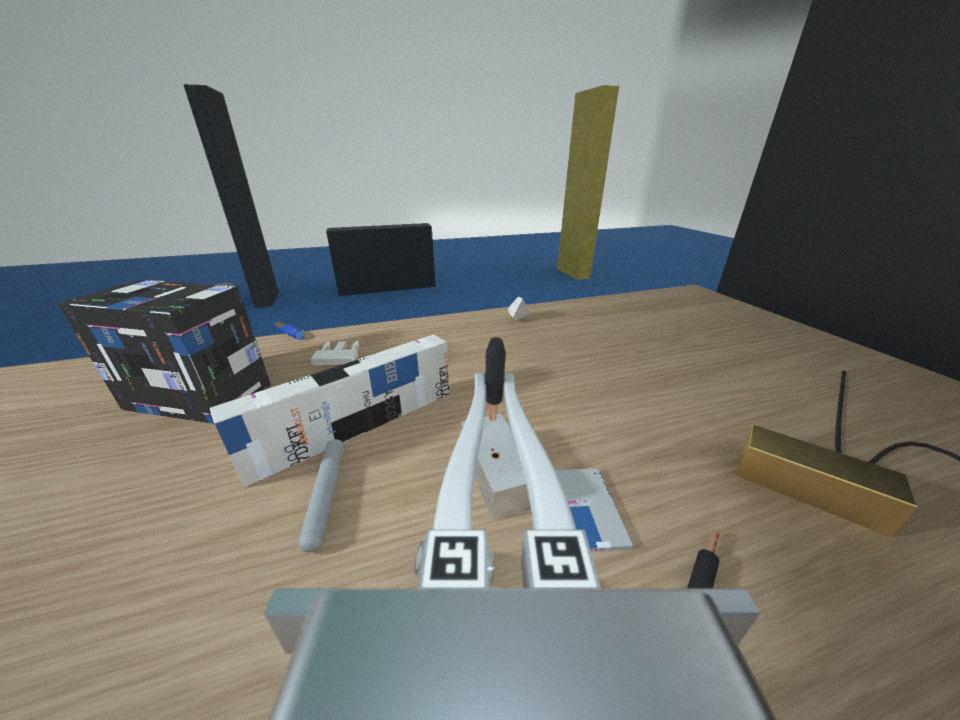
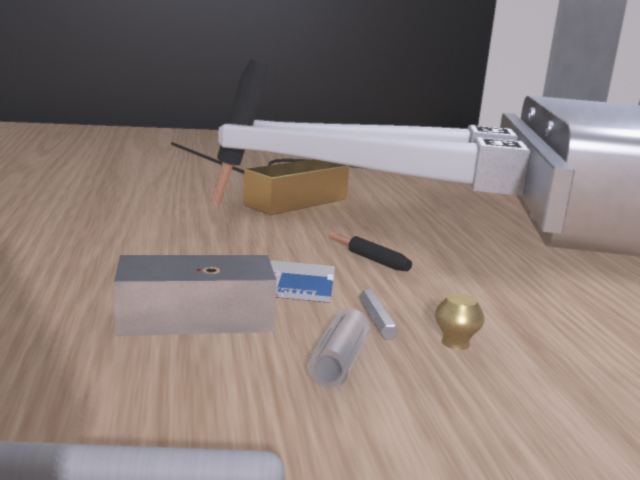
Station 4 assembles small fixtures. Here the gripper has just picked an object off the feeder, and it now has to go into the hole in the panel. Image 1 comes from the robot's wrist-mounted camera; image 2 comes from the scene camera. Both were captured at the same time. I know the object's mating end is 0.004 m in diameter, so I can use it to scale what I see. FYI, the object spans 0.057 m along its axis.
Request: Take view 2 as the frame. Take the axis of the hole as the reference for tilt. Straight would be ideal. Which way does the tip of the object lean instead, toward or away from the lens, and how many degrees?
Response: Away from the lens, 4°
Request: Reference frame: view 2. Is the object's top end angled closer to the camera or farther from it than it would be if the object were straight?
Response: It's angled closer to the camera.
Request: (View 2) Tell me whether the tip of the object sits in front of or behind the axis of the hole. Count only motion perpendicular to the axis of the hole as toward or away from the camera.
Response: in front
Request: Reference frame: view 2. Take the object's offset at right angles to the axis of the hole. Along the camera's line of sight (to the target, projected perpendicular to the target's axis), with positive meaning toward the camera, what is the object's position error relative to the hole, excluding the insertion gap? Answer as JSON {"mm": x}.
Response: {"mm": 3}
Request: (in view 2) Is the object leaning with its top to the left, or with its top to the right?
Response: Top to the right
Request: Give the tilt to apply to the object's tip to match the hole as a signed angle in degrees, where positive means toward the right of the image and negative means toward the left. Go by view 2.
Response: +14°
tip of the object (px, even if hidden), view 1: (492, 418)
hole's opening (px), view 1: (495, 455)
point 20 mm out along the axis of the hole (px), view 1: (496, 429)
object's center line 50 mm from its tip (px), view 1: (495, 353)
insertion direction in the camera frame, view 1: [0.00, 0.87, 0.49]
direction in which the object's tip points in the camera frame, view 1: [0.00, 0.72, 0.70]
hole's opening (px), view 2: (211, 270)
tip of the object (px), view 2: (215, 203)
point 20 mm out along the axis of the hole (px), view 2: (212, 223)
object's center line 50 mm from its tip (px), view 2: (253, 79)
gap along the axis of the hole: 29 mm
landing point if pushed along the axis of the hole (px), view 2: (214, 272)
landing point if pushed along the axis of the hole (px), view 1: (491, 457)
